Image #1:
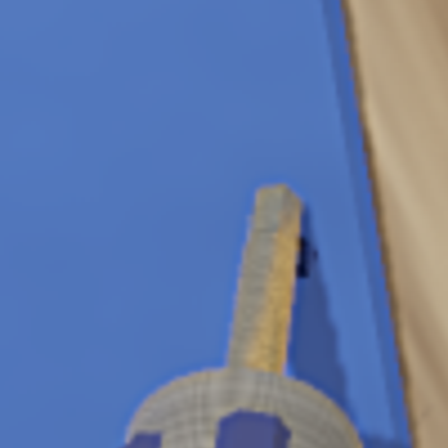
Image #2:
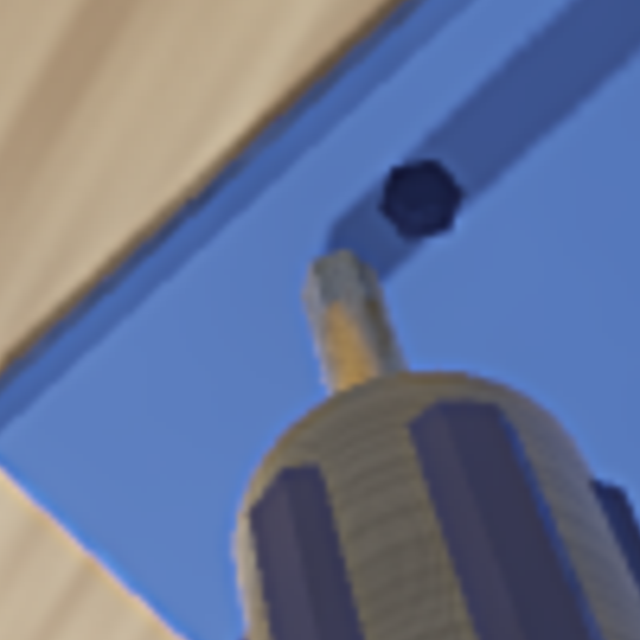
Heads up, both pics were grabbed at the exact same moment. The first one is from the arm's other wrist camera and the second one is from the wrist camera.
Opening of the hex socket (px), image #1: [290, 258]
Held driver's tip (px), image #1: [276, 202]
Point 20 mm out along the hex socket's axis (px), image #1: [298, 352]
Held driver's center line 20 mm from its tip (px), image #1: [262, 311]
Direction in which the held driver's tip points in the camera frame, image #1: [0.16, -0.71, 0.69]
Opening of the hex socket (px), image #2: [421, 200]
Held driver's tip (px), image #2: [338, 283]
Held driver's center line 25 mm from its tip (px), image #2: [381, 420]
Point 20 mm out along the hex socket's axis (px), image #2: [418, 290]
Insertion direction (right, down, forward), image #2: [0.02, -0.52, 0.85]
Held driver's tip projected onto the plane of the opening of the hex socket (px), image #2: [339, 274]
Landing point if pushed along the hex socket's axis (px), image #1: [276, 194]

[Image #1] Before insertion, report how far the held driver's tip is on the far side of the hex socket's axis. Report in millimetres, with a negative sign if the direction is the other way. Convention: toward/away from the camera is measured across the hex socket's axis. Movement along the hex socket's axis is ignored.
-8.7

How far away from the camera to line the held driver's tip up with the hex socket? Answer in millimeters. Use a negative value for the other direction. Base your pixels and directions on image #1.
8.7

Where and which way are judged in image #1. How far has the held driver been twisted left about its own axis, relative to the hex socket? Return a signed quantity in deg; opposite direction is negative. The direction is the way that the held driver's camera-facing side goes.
3

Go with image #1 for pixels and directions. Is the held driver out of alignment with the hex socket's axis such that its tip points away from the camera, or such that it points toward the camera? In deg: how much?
6° toward

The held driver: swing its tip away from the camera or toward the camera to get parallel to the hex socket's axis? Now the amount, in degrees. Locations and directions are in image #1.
6° away

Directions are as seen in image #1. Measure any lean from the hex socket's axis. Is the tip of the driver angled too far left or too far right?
Too far right

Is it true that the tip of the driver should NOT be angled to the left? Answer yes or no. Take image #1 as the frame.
no

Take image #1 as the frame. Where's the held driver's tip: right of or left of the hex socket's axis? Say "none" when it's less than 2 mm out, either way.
none

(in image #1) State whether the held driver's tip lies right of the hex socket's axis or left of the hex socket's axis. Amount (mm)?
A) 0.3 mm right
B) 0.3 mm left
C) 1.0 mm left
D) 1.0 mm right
C
